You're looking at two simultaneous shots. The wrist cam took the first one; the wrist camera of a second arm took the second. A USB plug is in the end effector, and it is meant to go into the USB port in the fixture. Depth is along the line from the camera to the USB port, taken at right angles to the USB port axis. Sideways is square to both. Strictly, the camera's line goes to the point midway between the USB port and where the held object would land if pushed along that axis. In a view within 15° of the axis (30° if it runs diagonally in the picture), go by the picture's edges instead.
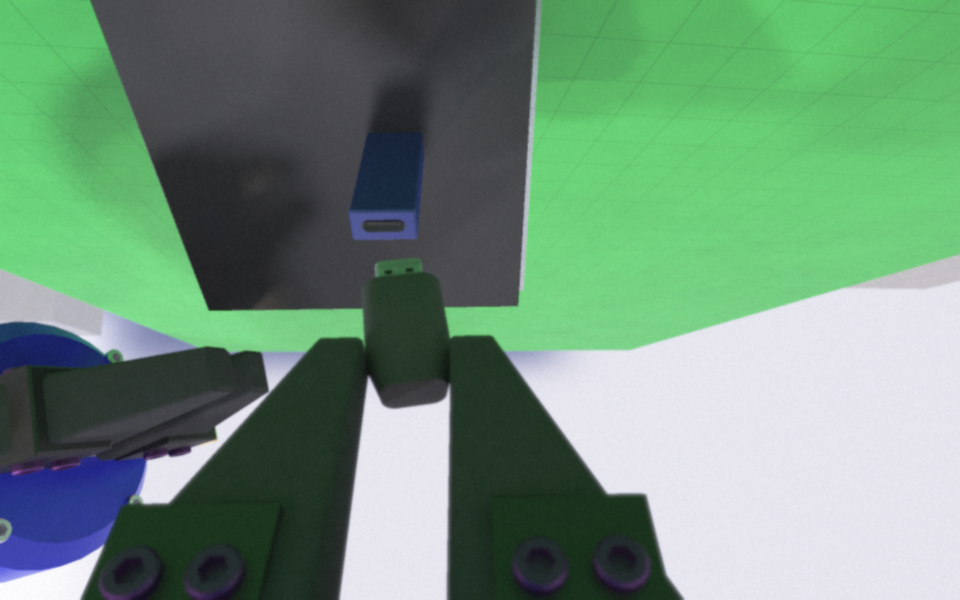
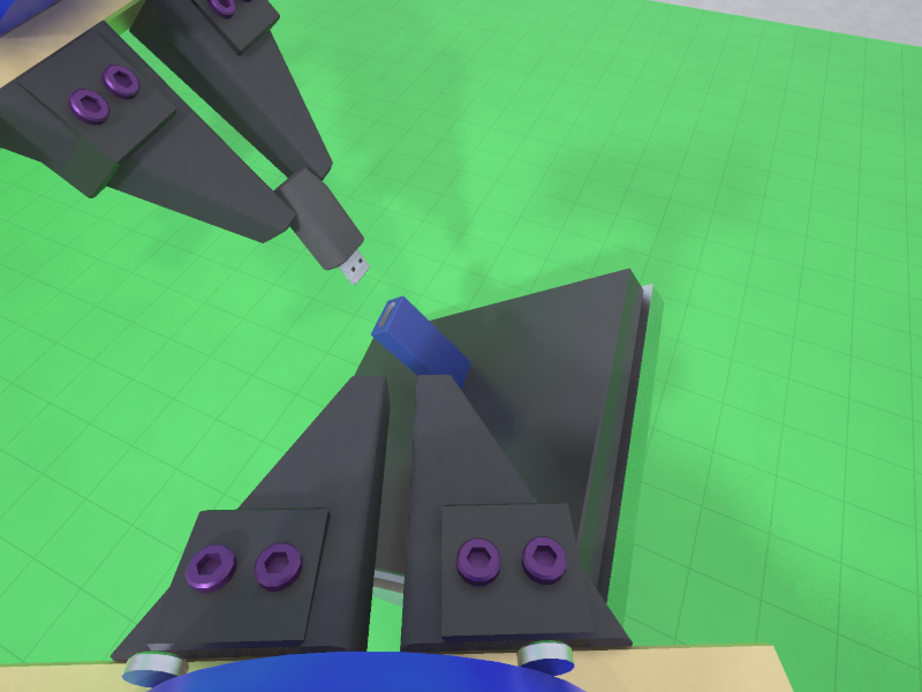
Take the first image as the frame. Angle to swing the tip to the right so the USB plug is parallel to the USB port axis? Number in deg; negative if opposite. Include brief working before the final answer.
Tip at (398, 263)
20 mm back along its center line: (408, 348)
If it were straight, that would be at (388, 343)
The difference has a component of 20.1 px to the right
At about 6.4 px/mm, that's 20.1 / 6.4 = 3.1 mm
Its back end leans asin(3.1 / 20) = 9° that way, so its tip points to the left
Answer: 9

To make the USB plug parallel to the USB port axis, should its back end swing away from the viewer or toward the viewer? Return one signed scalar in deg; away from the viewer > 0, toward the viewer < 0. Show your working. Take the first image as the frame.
If it were straight, the USB plug would be seen about 39° from end-on
It's seen about 42° from end-on
Its back end leans 42 - 39 = 3° away from the viewer, so its tip points toward the viewer
Answer: -3

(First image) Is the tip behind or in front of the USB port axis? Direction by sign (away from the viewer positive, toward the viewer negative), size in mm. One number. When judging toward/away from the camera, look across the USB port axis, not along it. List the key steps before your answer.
The first image: tip at (398, 263), USB port at (383, 226)
The second image: tip at (361, 275), USB port at (386, 314)
Let g be the gap along the axis, d the offset away from the first image's camera, and s the offset to the right in the first image
s ≈ 3.6 mm
In the first image it looks 6.3 mm out along the axis: 0.58 g + 0.82 d - 0.02 s = 6.3
In the second image it looks 11.8 mm out along the axis: 0.91 g - 0.38 d + 0.17 s = 11.8
Solving: g = 12.0 mm, d = -0.7 mm
Answer: -0.7

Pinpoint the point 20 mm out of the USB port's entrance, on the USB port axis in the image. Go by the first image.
(373, 293)

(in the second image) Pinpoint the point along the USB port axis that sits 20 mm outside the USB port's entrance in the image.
(333, 264)

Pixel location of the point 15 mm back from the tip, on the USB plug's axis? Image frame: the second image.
(326, 228)

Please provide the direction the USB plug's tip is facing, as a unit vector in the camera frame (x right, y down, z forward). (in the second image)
[0.49, 0.71, 0.50]

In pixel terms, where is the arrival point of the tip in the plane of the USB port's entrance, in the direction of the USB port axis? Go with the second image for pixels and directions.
(391, 304)

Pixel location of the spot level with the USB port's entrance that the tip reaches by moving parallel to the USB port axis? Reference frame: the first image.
(402, 225)
